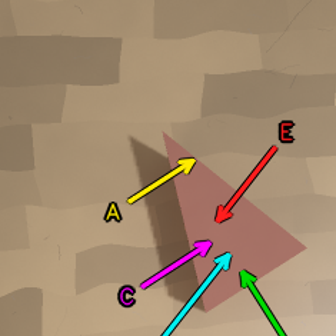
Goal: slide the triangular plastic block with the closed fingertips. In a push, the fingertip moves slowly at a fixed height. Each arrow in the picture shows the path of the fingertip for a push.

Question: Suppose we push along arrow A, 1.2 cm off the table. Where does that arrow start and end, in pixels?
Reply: From [129, 201] to [192, 160]

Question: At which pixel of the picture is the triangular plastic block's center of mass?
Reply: [223, 237]

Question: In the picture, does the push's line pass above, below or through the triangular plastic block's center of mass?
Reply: Above it

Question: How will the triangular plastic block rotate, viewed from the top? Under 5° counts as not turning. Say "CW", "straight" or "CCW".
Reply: CW
